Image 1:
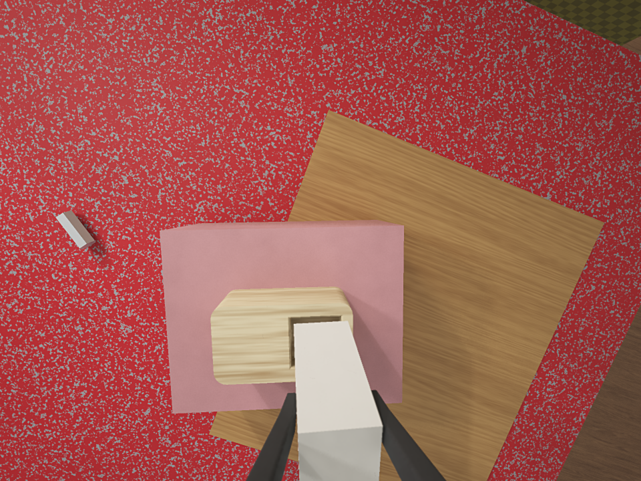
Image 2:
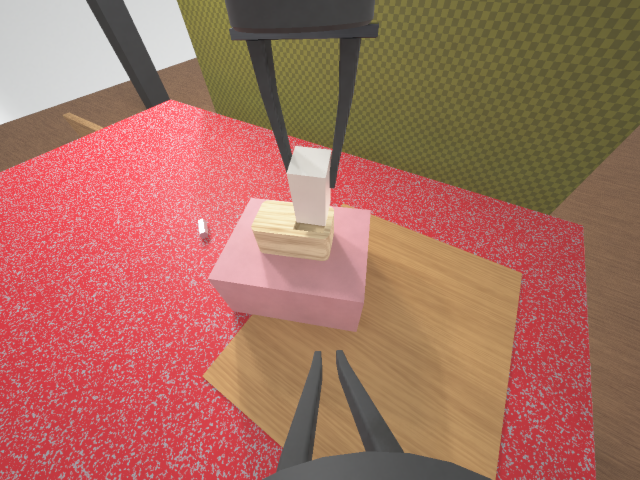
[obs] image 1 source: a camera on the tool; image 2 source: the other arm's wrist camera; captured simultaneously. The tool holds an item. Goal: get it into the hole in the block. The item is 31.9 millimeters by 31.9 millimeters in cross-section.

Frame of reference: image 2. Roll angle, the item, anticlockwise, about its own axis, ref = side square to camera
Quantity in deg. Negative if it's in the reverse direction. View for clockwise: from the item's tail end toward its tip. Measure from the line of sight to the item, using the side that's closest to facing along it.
-14.5
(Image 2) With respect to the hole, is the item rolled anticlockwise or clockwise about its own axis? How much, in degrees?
0.0°
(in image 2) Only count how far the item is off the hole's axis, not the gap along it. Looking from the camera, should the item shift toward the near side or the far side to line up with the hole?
Near side
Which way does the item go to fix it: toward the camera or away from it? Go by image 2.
Toward the camera, 1.7 mm.
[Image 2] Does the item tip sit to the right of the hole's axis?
Yes
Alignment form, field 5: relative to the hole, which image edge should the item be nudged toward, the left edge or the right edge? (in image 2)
Left edge
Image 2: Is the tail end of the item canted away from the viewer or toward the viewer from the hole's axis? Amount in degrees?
Toward, 11.6°
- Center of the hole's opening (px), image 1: [316, 342]
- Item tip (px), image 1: [321, 345]
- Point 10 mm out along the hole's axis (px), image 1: [316, 349]
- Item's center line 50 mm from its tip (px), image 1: [331, 411]
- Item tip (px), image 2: [313, 212]
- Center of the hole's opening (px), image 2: [311, 220]
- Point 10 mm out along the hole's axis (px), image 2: [310, 213]
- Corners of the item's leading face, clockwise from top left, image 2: [302, 198], [330, 202], [325, 226], [296, 222]
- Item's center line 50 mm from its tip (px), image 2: [311, 181]
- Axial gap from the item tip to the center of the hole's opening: 10.6 mm
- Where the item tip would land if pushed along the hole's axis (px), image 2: [314, 218]
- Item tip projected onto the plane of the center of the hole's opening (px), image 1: [320, 338]
